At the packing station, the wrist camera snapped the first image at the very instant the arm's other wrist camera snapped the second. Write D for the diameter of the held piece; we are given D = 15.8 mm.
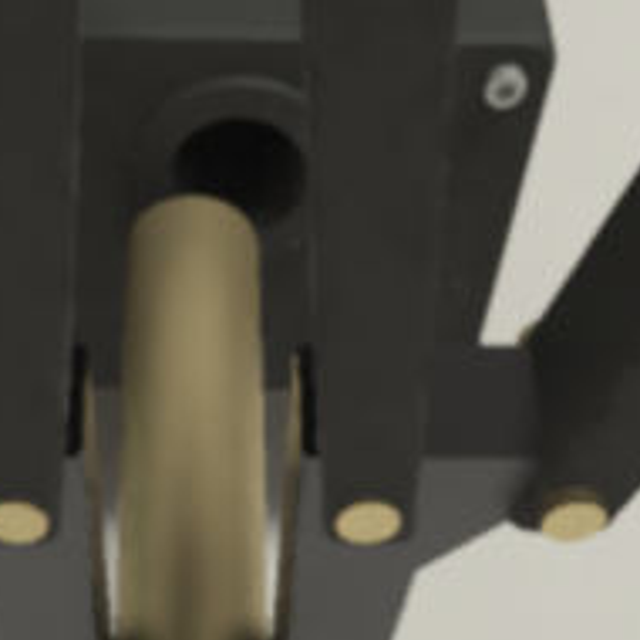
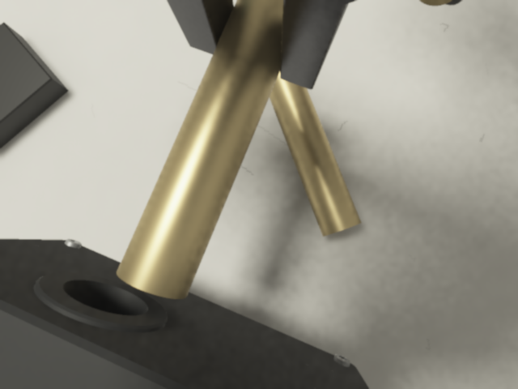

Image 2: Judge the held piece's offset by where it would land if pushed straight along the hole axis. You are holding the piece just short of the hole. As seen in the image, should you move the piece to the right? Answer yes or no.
No
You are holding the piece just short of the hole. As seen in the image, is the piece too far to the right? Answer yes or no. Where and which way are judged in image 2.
Yes
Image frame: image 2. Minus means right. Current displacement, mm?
-7 mm
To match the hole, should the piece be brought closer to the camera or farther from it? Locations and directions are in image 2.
Closer
